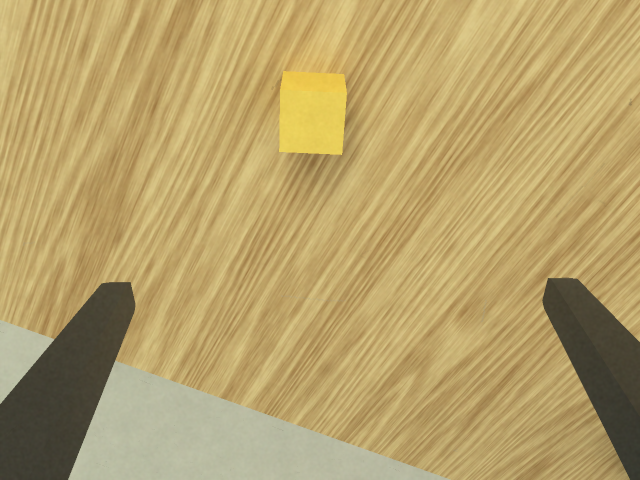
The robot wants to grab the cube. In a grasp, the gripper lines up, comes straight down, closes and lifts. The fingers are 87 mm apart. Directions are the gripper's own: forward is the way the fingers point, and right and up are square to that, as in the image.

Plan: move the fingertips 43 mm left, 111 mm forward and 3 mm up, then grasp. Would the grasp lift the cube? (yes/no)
no

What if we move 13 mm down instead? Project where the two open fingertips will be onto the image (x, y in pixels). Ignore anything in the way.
(143, 338) and (533, 334)

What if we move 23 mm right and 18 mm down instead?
(250, 356) and (631, 352)

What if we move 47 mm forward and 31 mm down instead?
(192, 281) and (473, 278)

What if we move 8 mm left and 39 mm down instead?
(128, 420) and (480, 417)
